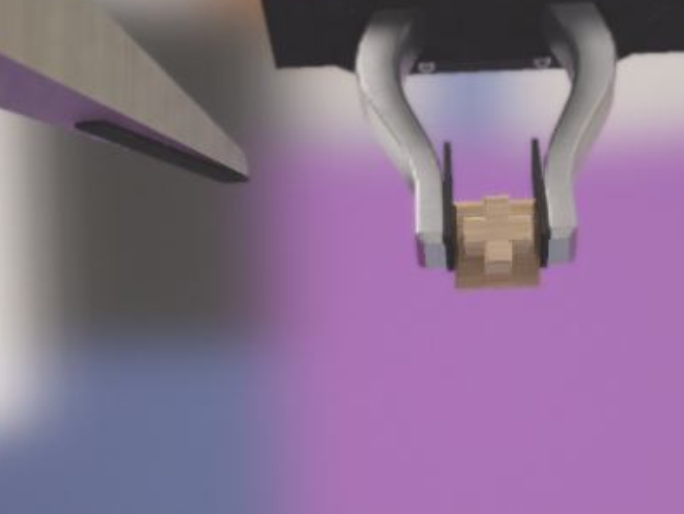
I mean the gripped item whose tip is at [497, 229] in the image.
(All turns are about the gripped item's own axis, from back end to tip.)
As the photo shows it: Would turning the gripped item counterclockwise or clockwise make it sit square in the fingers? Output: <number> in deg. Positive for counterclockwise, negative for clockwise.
0.0
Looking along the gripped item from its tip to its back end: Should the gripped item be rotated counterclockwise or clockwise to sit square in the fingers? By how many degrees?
0.0 degrees
